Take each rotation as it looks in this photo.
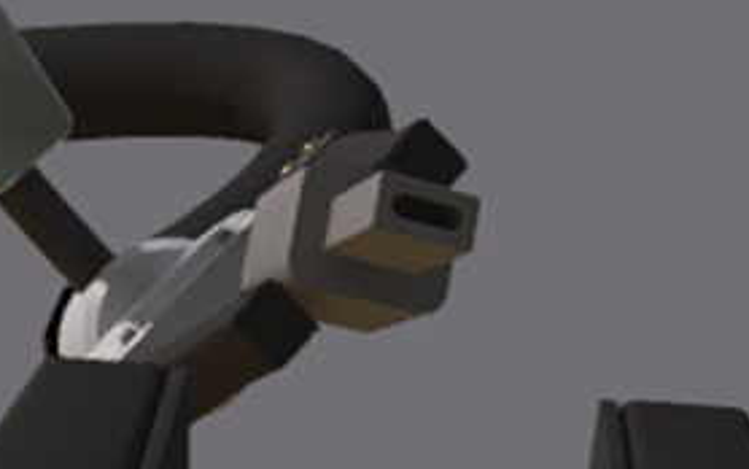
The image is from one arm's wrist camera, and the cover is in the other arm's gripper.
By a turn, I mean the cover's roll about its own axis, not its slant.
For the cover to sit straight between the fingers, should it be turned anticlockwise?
no
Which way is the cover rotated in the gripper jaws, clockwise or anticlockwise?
anticlockwise
